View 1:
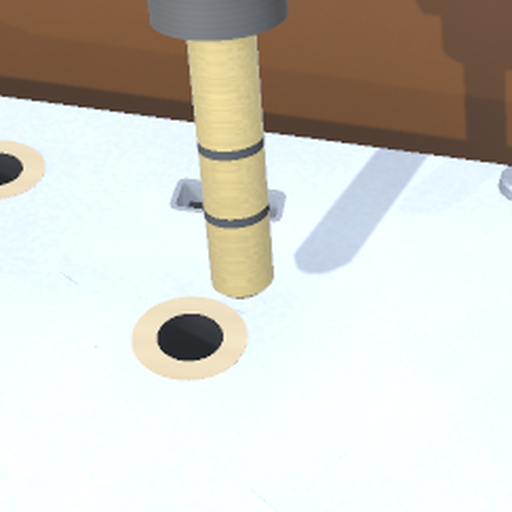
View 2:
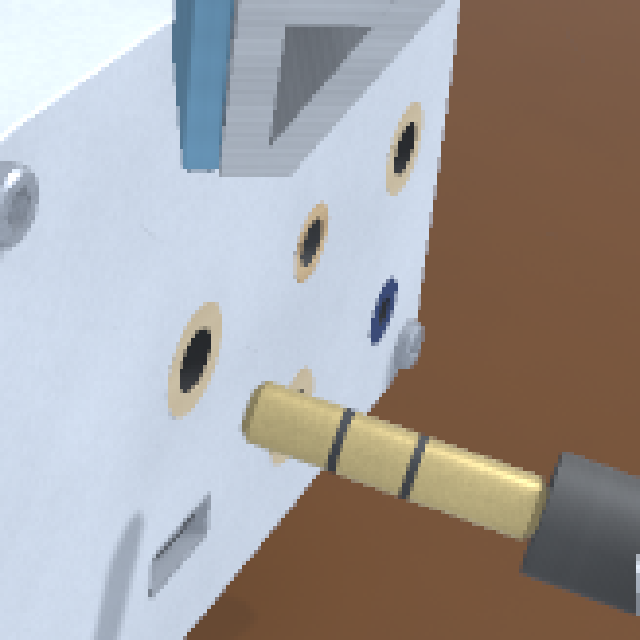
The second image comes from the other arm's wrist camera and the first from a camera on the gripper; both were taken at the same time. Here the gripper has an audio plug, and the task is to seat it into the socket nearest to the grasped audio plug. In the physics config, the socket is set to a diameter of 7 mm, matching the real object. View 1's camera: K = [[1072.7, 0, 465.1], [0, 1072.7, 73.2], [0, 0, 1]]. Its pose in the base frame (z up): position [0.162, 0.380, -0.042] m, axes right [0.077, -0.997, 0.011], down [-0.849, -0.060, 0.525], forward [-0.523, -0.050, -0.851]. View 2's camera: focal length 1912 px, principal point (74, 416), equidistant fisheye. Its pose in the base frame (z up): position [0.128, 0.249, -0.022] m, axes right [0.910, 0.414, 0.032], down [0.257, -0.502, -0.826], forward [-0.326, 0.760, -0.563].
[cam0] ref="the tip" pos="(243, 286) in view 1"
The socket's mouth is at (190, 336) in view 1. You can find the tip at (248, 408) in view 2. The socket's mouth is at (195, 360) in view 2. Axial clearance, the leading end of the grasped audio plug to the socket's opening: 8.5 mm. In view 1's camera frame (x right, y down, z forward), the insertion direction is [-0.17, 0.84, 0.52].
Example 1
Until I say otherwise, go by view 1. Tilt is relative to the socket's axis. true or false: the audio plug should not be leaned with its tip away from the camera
false
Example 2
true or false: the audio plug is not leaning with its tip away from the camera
true
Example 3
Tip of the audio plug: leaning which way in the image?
Right
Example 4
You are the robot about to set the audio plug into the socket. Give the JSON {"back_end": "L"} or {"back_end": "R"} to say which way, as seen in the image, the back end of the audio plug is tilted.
{"back_end": "L"}
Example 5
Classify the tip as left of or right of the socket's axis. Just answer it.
right
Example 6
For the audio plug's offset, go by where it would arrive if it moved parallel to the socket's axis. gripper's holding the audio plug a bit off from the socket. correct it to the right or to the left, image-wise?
to the left
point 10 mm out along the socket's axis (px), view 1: (194, 267)
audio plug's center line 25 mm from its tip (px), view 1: (224, 65)
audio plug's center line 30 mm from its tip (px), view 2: (541, 512)
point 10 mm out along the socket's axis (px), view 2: (285, 390)
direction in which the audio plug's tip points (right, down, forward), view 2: [-0.92, -0.33, 0.20]
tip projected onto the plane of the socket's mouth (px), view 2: (171, 381)
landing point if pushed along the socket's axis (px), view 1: (238, 344)
